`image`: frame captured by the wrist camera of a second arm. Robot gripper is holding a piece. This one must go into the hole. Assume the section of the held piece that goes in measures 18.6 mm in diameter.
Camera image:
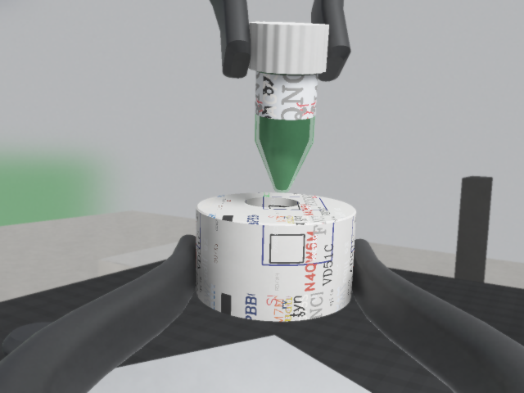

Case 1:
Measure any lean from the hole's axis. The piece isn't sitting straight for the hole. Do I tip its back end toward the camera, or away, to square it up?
Away
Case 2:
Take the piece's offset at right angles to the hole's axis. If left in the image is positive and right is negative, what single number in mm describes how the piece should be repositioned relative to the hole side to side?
+3.1 mm
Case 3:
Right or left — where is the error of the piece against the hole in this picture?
Right
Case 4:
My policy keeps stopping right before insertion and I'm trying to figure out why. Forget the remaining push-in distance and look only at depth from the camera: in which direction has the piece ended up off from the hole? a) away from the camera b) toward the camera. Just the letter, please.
b
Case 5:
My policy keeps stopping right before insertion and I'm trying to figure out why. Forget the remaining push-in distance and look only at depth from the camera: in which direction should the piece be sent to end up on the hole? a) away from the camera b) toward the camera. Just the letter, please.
a
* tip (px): (281, 190)
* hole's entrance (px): (272, 202)
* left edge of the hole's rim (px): (244, 201)
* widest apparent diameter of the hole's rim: 55 px
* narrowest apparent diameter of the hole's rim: 10 px
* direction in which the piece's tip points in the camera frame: [-0.03, 0.94, 0.35]
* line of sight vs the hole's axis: 79°
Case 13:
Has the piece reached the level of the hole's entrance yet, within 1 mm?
no
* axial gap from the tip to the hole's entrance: 5.6 mm
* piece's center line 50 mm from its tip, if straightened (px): (286, 31)
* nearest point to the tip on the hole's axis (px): (272, 186)
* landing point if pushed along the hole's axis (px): (281, 207)
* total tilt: 11°
